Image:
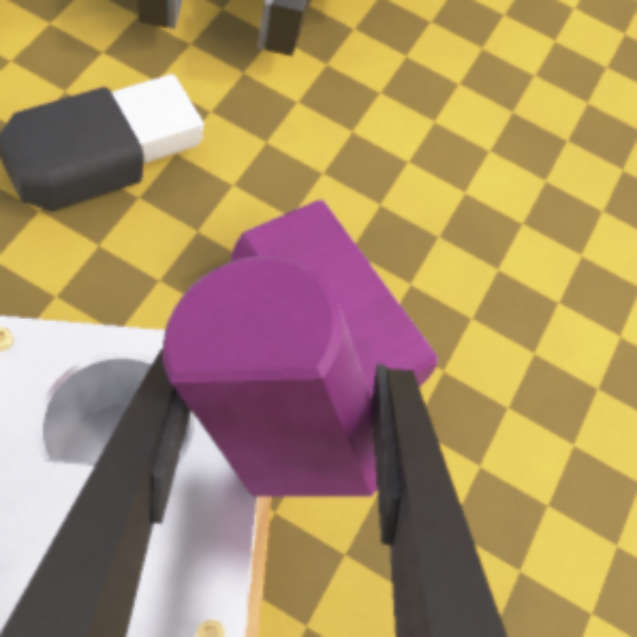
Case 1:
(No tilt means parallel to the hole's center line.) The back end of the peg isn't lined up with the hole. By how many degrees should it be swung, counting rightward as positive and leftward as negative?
+14.8°
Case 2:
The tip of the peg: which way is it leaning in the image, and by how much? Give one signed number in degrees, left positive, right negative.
-14.8°
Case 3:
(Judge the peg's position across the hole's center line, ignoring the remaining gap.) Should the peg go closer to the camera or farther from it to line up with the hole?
Farther
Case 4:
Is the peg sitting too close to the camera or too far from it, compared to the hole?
Too close
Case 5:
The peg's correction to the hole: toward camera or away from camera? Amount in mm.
Away from camera, 12.6 mm.
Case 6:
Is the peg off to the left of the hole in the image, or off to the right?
It's off to the right.
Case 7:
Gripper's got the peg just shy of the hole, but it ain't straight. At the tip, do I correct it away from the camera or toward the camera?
Away
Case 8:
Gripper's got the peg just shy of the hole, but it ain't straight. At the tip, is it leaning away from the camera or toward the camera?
Toward
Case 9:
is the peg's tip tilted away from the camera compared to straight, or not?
no
